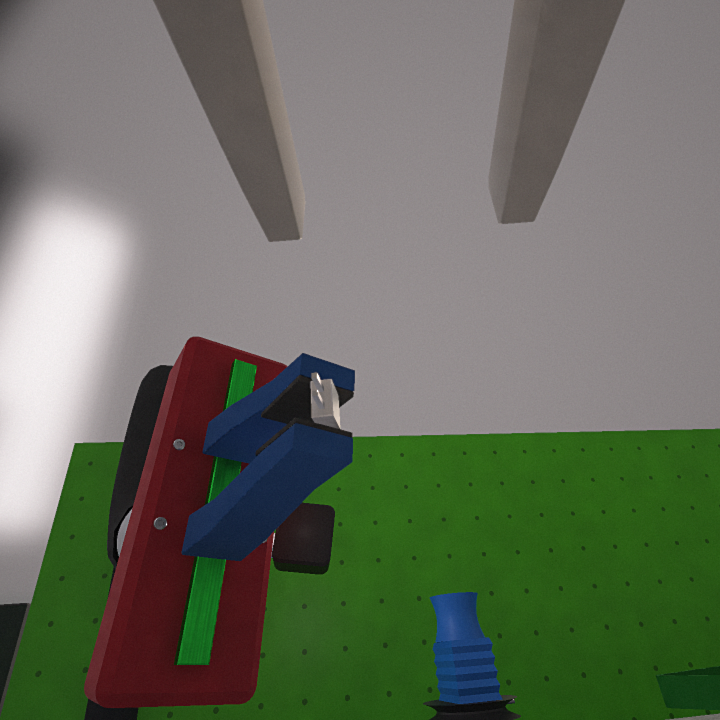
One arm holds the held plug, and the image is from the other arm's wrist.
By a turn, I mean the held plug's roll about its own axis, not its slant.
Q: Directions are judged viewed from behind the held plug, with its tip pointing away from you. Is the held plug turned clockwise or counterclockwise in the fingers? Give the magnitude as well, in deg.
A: 4.8° clockwise

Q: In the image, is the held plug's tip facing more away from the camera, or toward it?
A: Toward

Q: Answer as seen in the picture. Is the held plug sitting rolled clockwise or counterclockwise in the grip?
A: Counterclockwise
